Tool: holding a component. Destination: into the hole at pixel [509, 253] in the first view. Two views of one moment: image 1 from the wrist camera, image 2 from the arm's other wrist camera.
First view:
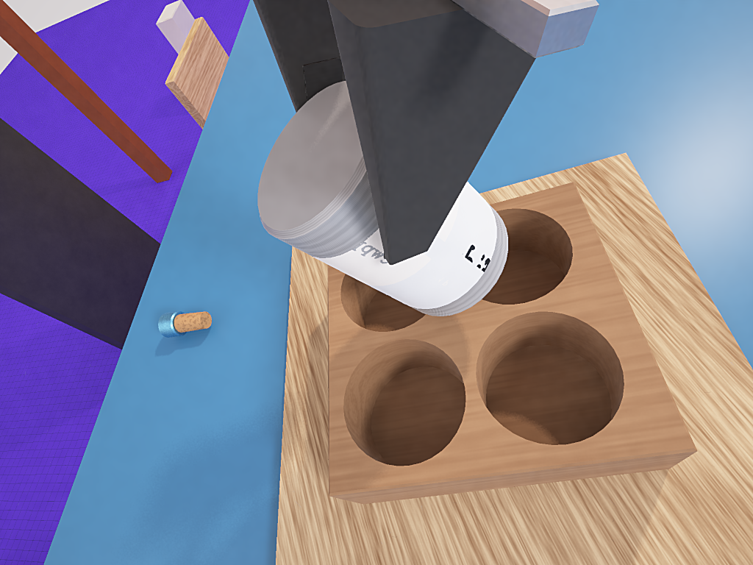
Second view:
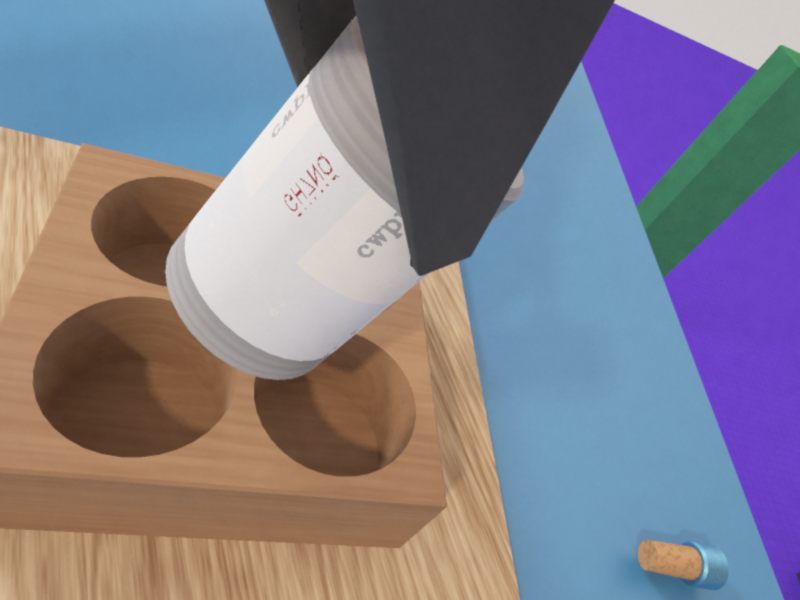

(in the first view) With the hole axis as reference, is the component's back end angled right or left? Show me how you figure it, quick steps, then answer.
Bottom at x=451, y=258
50 mm back along its center line: x=383, y=208
If it were straight, that would be at x=426, y=183
The difference has a component of 48.0 px left
At about 2.69 px/mm, that's 48.0 / 2.69 = 17.8 mm
Its back end leans asin(17.8 / 50) = 21° that way, so its bottom points right
=> left
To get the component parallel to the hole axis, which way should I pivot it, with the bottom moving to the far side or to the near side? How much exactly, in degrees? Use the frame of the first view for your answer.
4 degrees to the near side
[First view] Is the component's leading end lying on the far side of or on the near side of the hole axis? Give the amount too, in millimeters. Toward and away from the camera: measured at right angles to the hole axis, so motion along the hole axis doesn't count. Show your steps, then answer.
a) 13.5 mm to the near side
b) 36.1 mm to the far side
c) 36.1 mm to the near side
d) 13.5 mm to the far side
The first view: bottom at x=451, y=258, hole at x=509, y=253
The second view: bottom at x=250, y=302, hole at x=142, y=369
Let g be the gap along the axis, d the offset away from the first view's camera, and s the offset to the right in the first view
s ≈ -27.3 mm
In the first view it looks 1.4 mm out along the axis: 0.56 g + 0.82 d + 0.09 s = 1.4
In the second view it looks 22.4 mm out along the axis: 0.53 g - 0.84 d + 0.11 s = 22.4
Solving: g = 26.6 mm, d = -13.5 mm
=> a
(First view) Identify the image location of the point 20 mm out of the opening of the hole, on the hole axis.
x=506, y=230
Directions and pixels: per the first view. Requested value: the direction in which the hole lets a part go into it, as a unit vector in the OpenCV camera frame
[0.32, 0.50, 0.80]
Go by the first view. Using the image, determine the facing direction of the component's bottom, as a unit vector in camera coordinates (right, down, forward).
[0.63, 0.34, 0.70]
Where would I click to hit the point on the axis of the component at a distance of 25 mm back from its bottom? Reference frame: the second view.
x=297, y=255
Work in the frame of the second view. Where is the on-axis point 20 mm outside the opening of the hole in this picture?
x=146, y=333
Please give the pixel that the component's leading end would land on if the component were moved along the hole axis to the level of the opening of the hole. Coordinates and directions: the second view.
x=236, y=349
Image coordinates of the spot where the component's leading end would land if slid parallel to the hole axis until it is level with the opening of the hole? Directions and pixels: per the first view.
x=460, y=286
